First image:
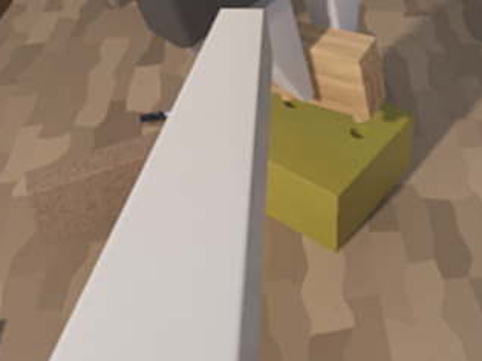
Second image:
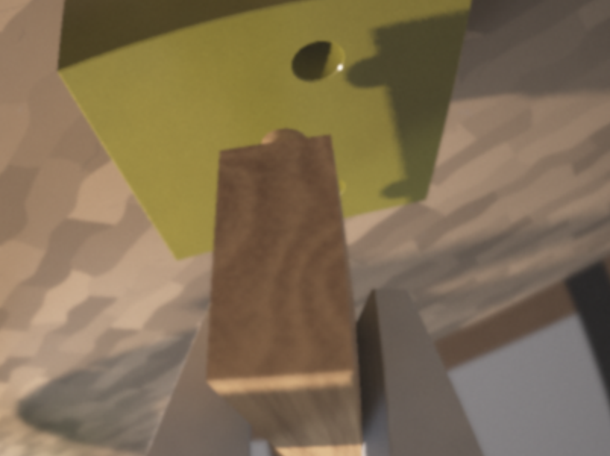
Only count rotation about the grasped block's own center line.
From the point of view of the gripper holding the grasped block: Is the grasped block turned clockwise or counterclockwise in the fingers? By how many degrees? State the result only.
counterclockwise, 14.1°
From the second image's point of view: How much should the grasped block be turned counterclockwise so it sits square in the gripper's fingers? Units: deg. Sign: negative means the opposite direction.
-14.1
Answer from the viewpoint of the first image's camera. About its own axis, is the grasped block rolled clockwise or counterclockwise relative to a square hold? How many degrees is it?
counterclockwise, 14.1°
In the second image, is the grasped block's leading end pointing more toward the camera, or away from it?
away
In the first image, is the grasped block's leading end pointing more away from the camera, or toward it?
away
